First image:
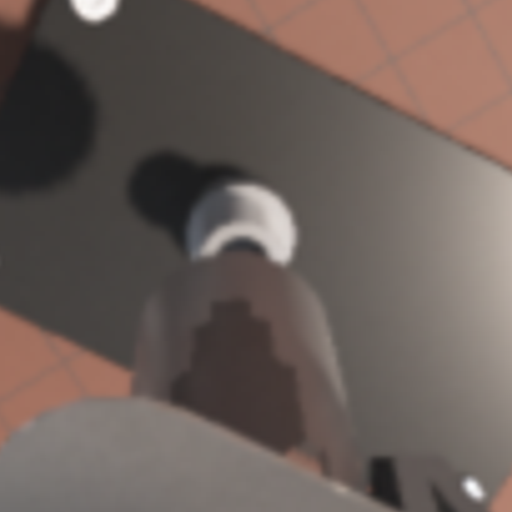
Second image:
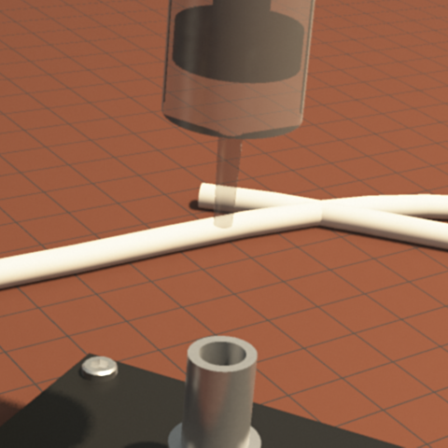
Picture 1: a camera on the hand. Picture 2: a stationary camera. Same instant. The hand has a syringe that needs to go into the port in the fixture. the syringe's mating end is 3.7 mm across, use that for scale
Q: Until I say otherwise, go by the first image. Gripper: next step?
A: Shift the syringe 1.7 mm right. Then guide it straight in.
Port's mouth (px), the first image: (242, 263)
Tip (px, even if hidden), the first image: (231, 301)
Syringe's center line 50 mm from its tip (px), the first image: (237, 438)
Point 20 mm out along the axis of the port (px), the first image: (245, 301)
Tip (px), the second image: (222, 224)
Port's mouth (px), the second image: (222, 353)
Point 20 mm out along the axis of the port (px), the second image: (232, 241)
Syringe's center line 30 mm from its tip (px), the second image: (238, 40)
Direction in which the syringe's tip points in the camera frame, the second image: [-0.13, 0.93, 0.34]
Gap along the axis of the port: 22.5 mm
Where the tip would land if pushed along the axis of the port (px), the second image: (212, 351)
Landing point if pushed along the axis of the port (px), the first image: (230, 259)
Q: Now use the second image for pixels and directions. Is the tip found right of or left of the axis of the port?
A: Left
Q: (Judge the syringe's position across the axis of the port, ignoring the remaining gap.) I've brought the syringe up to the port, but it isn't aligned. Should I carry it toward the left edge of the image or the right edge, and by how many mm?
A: The right edge, 1.7 mm
